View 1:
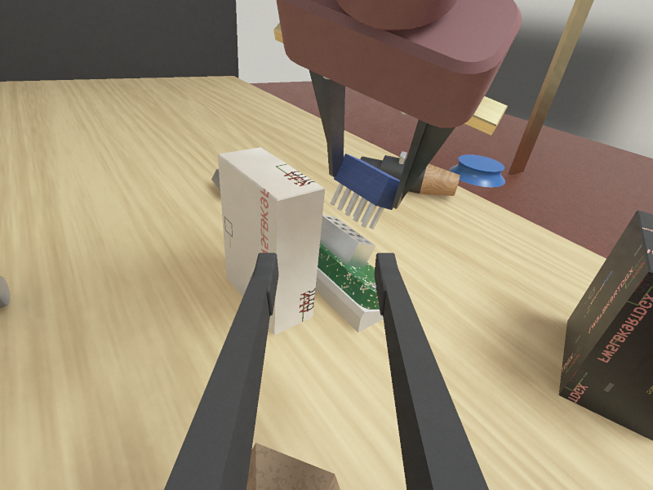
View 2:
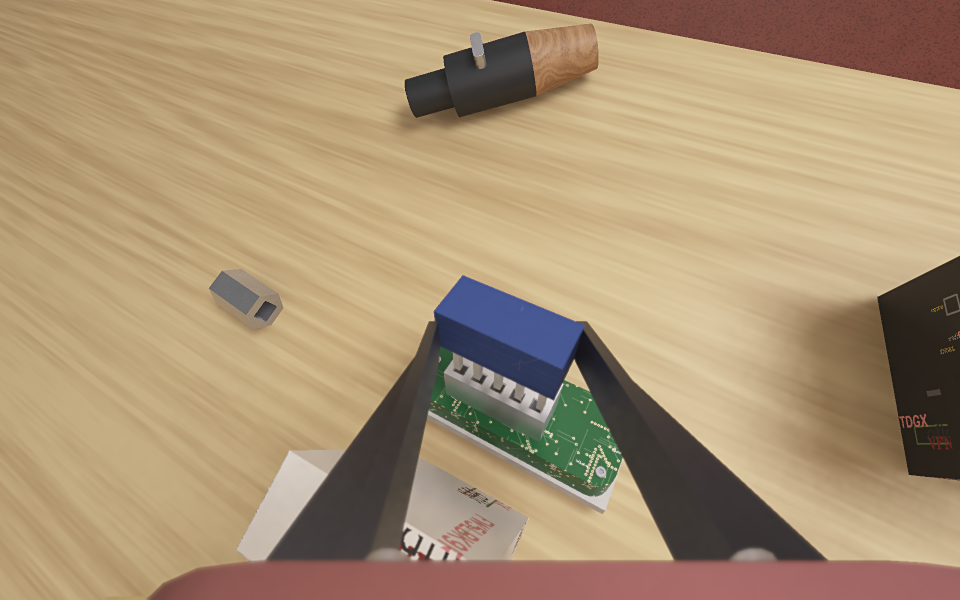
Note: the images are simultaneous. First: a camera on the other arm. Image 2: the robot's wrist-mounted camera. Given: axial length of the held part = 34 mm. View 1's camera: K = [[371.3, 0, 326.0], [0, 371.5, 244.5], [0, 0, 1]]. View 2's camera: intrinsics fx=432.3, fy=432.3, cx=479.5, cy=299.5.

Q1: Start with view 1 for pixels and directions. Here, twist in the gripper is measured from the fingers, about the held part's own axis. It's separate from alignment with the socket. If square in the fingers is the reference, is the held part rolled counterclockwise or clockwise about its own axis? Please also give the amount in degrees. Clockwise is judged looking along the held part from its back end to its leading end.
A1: 29° clockwise
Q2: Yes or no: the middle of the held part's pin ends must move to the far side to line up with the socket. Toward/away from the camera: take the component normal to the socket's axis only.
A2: Yes
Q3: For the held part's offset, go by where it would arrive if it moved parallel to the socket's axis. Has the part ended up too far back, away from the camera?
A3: No
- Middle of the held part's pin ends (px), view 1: [351, 216]
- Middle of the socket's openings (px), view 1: [347, 229]
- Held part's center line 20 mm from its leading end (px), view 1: [364, 188]
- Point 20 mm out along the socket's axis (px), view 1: [360, 202]
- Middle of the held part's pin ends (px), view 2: [503, 377]
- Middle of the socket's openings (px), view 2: [502, 378]
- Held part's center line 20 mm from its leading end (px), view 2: [506, 344]
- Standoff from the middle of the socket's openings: 0.0101 m
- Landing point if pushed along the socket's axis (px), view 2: [502, 391]
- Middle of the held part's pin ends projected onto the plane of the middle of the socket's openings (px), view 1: [344, 229]
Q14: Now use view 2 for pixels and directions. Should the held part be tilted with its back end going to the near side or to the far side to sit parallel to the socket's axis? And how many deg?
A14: 0°
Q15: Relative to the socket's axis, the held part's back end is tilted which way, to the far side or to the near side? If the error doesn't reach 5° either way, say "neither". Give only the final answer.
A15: neither
